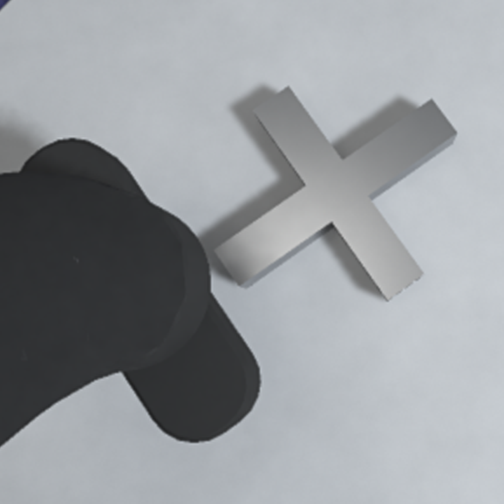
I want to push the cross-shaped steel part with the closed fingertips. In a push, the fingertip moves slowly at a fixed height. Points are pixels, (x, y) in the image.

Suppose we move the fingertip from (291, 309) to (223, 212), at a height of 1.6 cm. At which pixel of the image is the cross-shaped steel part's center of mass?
(338, 194)

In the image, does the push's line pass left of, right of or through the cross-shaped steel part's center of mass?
Left of it

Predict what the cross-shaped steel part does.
It slides, and turns clockwise by about 30° (seen from above).
